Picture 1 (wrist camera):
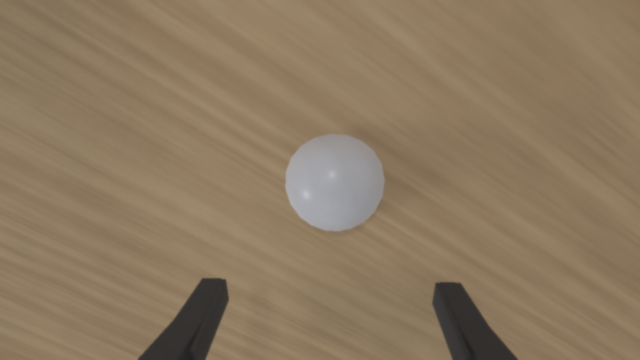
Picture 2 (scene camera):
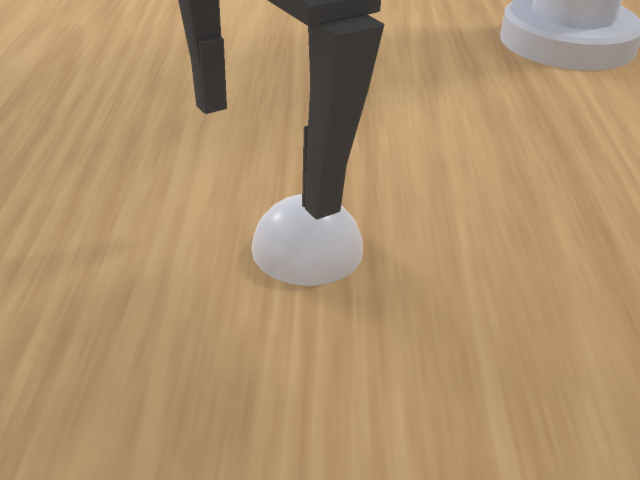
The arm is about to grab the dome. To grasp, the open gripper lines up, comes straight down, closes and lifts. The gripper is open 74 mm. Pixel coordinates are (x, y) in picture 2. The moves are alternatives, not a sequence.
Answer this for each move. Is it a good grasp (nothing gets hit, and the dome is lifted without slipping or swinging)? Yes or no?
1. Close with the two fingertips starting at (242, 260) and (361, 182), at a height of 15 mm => No
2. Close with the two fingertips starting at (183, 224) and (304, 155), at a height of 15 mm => No
